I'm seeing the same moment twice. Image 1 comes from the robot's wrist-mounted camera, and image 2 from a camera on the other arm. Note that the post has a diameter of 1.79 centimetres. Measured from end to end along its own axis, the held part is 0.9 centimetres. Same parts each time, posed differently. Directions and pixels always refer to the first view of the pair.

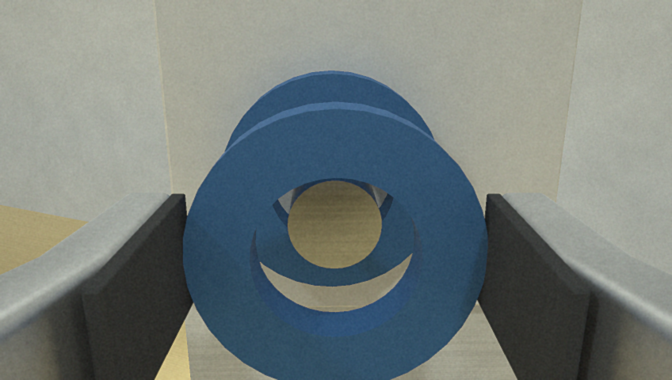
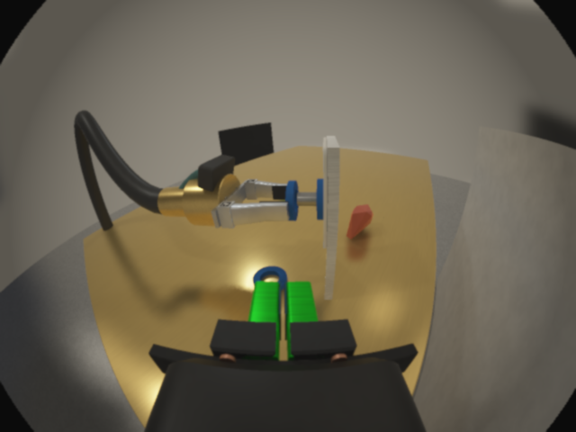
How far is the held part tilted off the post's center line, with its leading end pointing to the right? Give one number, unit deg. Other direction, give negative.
0
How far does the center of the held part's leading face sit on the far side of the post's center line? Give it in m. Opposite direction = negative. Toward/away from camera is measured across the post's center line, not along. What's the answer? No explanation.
0.002
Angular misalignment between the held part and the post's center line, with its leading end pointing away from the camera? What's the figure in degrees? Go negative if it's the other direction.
1
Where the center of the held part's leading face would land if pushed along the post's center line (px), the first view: [334, 236]
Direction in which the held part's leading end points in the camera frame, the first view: [-0.03, -0.29, 0.96]

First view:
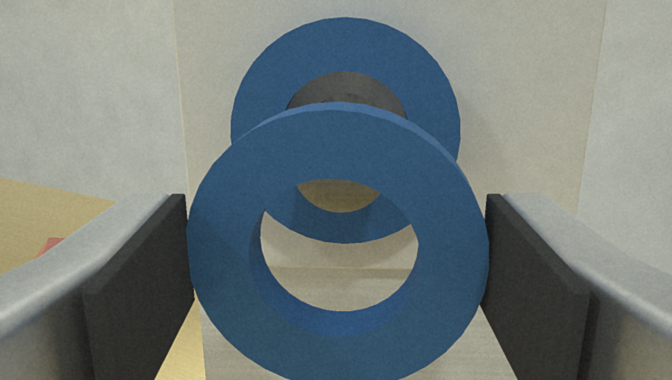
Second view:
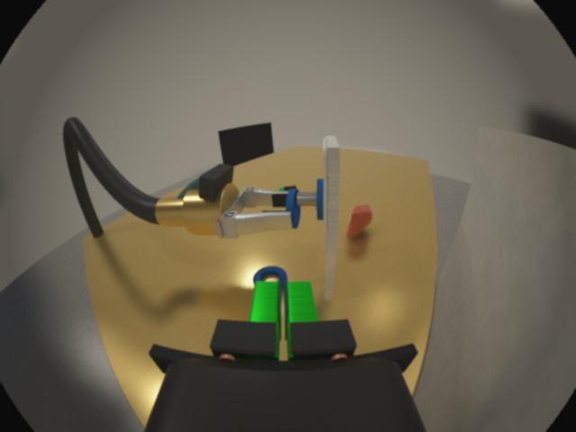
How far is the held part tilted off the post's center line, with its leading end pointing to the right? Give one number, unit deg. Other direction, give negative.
3
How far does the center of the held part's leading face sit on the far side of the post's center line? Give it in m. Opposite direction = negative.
0.014
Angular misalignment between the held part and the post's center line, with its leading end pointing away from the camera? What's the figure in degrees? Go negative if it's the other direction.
0
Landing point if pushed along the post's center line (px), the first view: [338, 237]
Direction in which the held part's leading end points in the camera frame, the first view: [0.10, -0.30, 0.95]

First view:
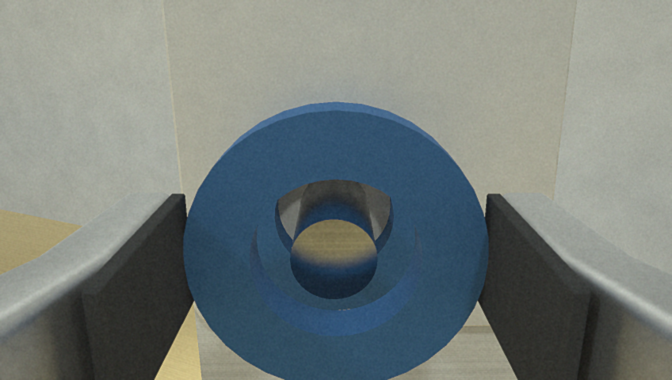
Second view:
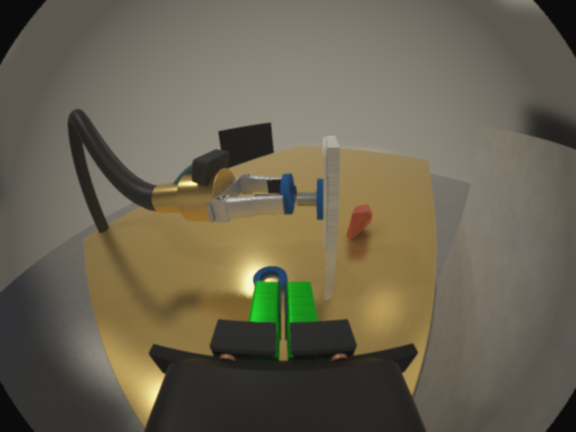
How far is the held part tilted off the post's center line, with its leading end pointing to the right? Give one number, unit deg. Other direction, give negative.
0
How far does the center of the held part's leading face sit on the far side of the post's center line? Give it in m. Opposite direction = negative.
-0.007
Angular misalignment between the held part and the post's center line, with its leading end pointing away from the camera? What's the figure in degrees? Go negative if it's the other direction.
-1
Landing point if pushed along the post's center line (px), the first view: [336, 226]
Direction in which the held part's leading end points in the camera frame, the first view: [0.00, -0.32, 0.95]

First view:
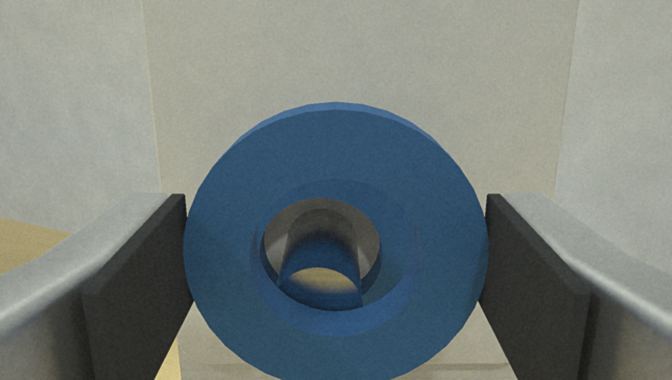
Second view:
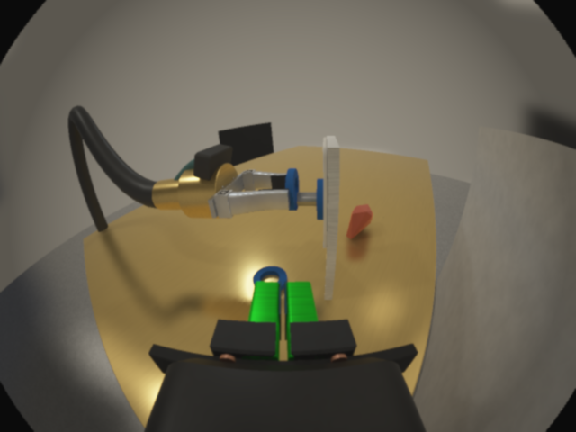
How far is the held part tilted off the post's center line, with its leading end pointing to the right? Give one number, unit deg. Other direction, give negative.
0
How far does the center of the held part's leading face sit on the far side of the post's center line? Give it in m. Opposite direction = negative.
-0.015
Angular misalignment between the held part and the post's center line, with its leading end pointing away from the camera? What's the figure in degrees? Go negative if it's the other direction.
0
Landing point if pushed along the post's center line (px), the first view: [336, 240]
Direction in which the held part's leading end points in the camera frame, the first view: [0.00, -0.30, 0.95]

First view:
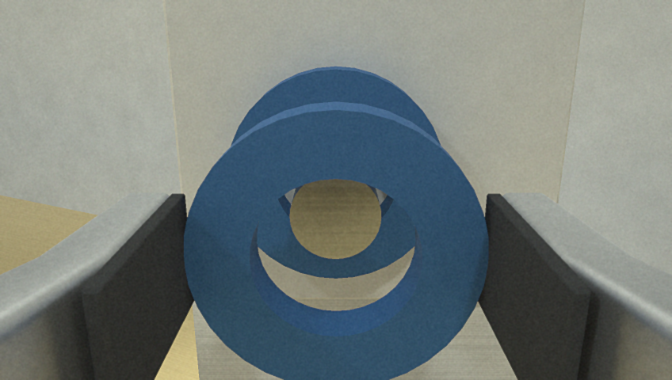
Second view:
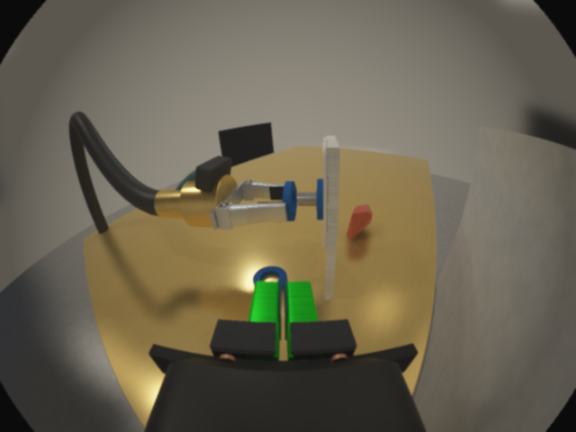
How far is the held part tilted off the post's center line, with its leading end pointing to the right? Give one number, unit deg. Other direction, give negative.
0
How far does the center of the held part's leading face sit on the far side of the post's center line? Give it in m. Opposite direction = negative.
0.003
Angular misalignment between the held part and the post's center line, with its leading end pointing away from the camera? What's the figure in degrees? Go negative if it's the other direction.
0
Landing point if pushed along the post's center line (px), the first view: [336, 230]
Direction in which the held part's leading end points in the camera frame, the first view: [0.01, -0.31, 0.95]
